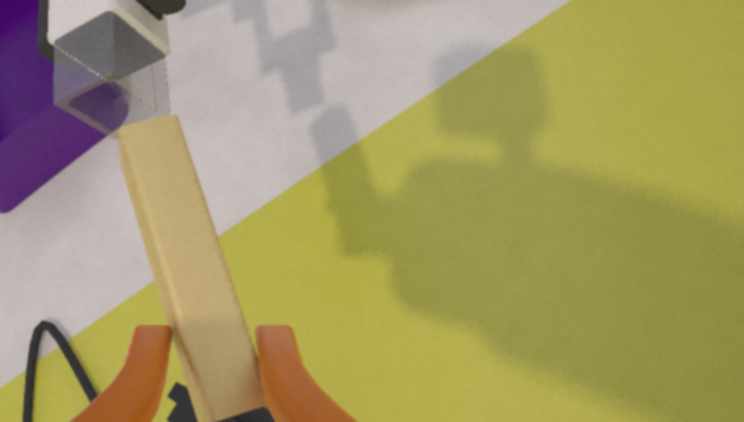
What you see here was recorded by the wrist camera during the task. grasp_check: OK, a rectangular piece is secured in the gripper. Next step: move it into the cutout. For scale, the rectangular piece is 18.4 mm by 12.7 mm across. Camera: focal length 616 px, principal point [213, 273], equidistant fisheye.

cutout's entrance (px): [113, 109]
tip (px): [147, 140]
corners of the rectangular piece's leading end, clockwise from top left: [117, 127], [178, 112], [173, 152], [120, 165]
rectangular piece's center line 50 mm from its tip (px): [219, 368]
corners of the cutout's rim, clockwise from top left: [65, 104], [111, 80], [160, 115], [116, 134]
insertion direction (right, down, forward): [-0.12, -0.95, 0.29]
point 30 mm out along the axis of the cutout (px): [121, 230]
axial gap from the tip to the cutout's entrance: 12 mm
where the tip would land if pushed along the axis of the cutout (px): [143, 93]
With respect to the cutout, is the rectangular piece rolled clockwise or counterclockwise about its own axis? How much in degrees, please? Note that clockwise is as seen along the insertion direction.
clockwise, 35 deg
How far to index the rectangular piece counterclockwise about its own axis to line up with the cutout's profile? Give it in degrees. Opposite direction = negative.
+35
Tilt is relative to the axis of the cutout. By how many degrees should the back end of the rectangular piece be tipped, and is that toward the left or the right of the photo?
11°, toward the left.
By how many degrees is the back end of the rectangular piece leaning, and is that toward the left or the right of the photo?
11°, toward the right.
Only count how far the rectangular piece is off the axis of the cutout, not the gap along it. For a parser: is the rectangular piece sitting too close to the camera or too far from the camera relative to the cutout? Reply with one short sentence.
It is too close to the camera.
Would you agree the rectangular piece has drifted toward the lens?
Yes
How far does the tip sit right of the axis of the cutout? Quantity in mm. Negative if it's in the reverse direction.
+7
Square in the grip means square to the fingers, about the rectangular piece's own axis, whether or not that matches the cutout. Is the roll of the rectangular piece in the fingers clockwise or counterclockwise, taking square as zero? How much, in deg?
clockwise, 7 deg
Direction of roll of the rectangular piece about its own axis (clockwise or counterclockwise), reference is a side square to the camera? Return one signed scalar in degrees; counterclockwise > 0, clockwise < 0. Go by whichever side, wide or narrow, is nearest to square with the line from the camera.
-8
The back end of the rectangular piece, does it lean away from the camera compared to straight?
Yes
